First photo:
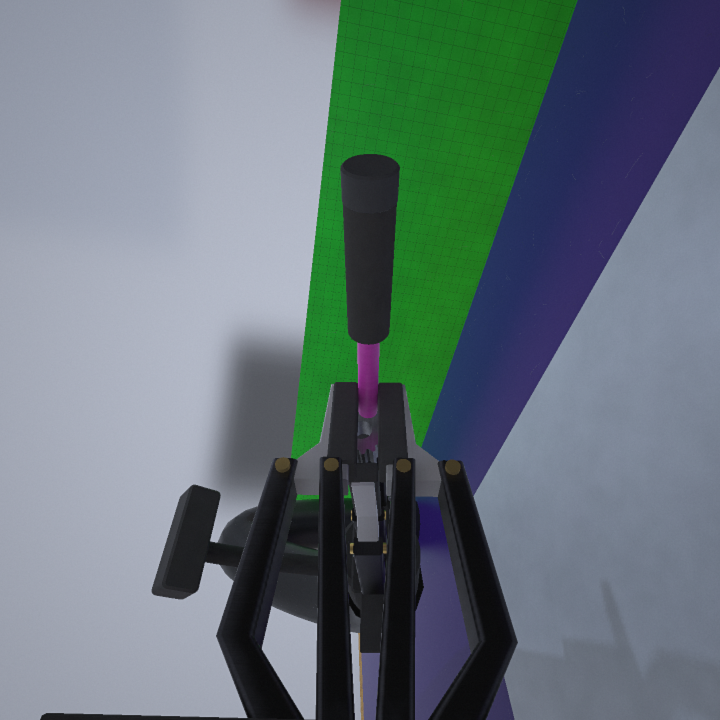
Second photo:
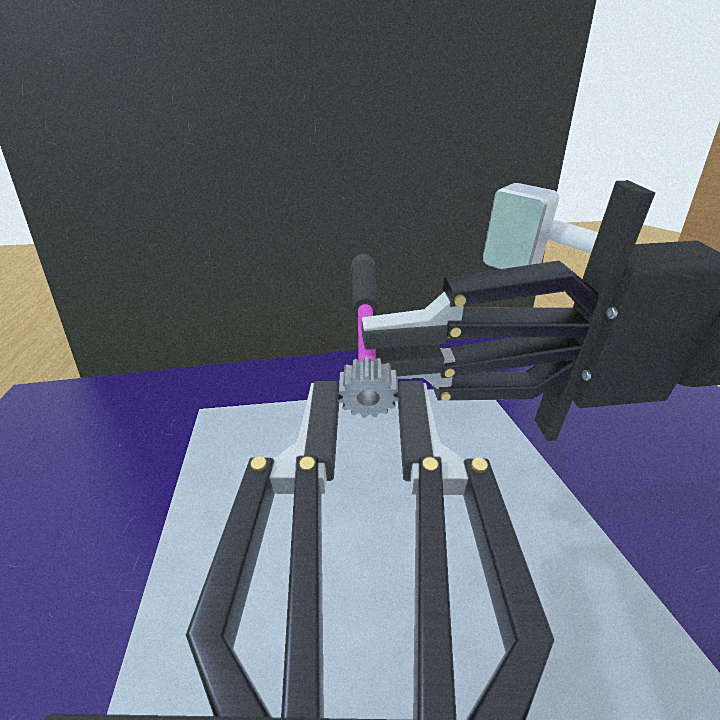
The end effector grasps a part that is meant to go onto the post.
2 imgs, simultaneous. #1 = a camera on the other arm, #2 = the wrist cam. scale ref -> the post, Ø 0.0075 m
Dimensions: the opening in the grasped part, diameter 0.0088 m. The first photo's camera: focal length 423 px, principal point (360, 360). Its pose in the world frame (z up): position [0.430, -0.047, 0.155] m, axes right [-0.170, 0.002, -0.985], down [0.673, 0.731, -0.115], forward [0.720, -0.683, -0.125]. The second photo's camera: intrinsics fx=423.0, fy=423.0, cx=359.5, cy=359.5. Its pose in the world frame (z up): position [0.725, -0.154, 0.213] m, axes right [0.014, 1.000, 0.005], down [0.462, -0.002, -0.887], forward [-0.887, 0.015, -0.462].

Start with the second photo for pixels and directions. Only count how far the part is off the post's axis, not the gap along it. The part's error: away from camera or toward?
Toward the camera.
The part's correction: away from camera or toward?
Away from the camera.
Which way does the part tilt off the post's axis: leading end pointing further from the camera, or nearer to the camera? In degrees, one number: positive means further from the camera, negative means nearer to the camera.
-3.8
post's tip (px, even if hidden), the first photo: (367, 412)
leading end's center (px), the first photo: (361, 429)
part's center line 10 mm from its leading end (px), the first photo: (363, 442)
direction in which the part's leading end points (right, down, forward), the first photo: [-0.08, -0.66, -0.75]
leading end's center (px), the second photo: (368, 378)
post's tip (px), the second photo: (367, 363)
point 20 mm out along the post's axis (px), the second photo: (369, 395)
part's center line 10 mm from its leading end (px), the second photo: (368, 397)
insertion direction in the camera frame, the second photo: [-0.01, -0.61, 0.79]
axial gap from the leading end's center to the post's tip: 12.9 mm
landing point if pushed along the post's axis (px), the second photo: (367, 359)
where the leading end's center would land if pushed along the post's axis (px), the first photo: (361, 411)
